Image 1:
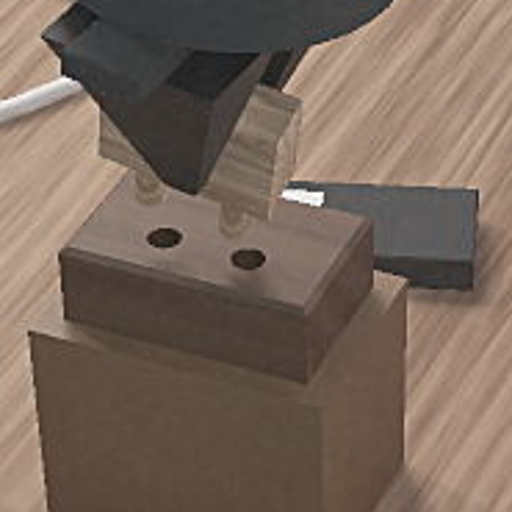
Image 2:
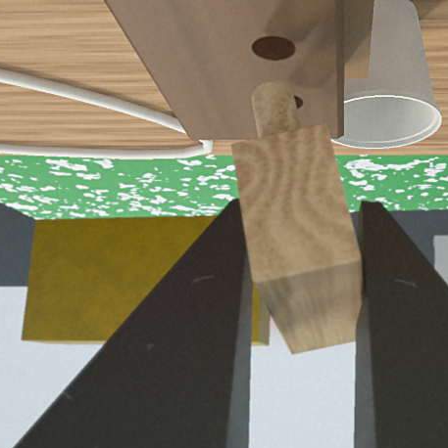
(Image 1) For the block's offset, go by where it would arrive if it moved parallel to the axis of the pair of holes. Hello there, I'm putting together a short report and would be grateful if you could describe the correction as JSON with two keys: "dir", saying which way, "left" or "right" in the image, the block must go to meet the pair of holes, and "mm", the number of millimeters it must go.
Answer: {"dir": "right", "mm": 3}
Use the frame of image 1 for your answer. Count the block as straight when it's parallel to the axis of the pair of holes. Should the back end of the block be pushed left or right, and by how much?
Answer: Left, 5°
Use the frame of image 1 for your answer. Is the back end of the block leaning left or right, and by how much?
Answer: Right, 5°
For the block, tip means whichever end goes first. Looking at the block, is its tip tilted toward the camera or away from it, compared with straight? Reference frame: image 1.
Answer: away
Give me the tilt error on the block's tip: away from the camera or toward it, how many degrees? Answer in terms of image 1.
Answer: Away from the camera, 17°
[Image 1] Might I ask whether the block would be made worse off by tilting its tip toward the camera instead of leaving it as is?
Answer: No
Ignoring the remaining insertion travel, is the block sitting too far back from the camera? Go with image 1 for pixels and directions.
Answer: Yes.
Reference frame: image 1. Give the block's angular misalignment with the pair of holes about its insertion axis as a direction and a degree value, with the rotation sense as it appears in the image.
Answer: anticlockwise 2 deg
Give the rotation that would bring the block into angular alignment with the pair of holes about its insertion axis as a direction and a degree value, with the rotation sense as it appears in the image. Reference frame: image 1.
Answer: clockwise 2 deg
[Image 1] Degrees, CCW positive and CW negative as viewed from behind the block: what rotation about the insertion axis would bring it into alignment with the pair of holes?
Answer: -2°
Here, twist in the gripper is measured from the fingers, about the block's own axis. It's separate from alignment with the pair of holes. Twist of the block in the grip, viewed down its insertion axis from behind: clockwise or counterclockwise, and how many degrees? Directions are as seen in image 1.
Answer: Counterclockwise 7°
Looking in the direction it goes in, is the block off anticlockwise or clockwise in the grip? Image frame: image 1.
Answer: anticlockwise
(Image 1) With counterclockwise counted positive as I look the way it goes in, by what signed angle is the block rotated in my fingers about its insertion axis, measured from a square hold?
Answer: 7°
